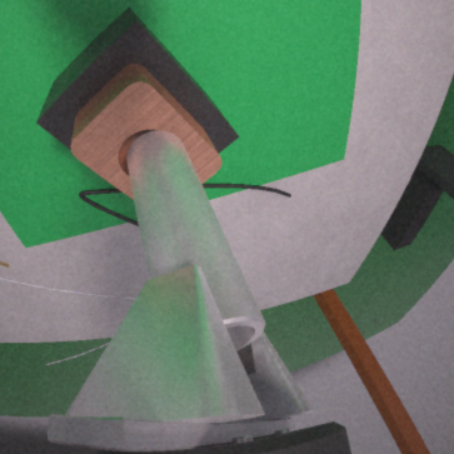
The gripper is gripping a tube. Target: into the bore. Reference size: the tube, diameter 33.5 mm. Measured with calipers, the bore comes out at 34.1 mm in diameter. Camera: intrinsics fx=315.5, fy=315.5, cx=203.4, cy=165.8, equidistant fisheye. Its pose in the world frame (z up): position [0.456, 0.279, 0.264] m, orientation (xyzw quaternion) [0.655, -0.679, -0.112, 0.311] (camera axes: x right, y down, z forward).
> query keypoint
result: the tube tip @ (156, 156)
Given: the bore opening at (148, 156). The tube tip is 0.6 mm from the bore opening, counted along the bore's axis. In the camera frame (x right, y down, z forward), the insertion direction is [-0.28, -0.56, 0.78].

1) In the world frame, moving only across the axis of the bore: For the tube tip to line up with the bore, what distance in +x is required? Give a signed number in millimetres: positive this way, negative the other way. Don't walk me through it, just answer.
0.5
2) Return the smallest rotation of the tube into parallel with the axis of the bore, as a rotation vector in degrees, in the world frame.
[-1, 1, 0]
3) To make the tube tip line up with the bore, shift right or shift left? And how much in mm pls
left, 4.3 mm
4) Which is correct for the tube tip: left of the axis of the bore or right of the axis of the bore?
right
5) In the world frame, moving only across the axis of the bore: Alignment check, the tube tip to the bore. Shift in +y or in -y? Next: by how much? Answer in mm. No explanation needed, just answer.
+y, 4.5 mm
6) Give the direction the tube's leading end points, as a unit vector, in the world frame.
[0.02, 0.01, -1.00]
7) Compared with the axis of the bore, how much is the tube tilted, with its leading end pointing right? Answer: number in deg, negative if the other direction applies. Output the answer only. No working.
-0.6
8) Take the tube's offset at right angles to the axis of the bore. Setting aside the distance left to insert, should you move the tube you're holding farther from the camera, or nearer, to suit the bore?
Nearer
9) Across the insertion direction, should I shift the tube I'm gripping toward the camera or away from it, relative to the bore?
I should shift it toward the camera.
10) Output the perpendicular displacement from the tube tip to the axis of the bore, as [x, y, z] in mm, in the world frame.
[0.5, 4.5, 0.0]
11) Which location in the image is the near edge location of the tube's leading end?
(150, 131)
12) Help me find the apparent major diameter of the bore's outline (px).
60 px
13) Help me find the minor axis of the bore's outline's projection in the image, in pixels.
50 px
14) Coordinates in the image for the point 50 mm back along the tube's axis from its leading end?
(176, 219)
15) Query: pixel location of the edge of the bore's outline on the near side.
(141, 130)
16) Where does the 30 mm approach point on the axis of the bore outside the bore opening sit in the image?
(156, 189)
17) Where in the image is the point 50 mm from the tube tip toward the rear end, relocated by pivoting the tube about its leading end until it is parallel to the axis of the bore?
(174, 217)
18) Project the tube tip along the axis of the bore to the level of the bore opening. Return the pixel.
(156, 156)
